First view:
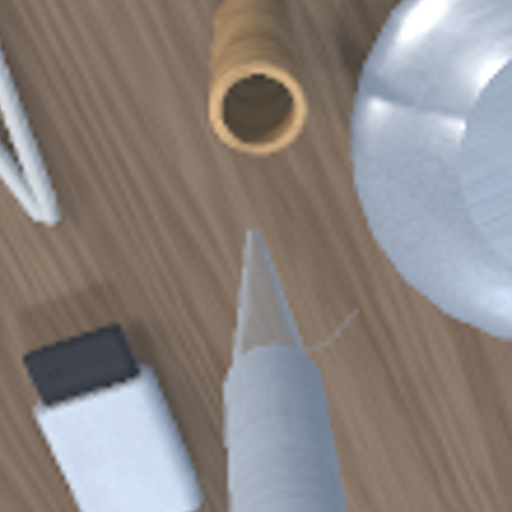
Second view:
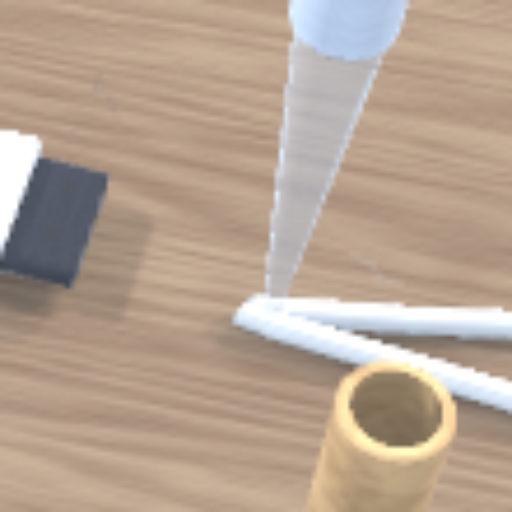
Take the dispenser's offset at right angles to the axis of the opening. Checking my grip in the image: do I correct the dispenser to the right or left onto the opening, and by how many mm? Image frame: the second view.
Right, 15.0 mm
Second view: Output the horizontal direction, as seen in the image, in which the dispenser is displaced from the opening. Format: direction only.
left
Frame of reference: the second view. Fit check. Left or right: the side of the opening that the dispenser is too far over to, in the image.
Left
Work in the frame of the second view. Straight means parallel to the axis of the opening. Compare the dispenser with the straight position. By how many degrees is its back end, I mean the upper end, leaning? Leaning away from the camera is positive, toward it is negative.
-2.1°
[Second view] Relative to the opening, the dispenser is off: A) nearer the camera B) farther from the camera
B
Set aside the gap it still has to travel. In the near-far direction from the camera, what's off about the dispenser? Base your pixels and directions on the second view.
It's too far from the camera.
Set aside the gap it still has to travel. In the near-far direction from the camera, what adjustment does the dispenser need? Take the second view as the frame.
Move it nearer the camera.
